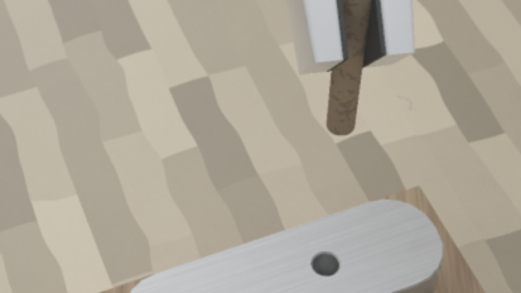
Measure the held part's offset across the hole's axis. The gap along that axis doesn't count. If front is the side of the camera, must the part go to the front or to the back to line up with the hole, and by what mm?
To the front, 1 mm.
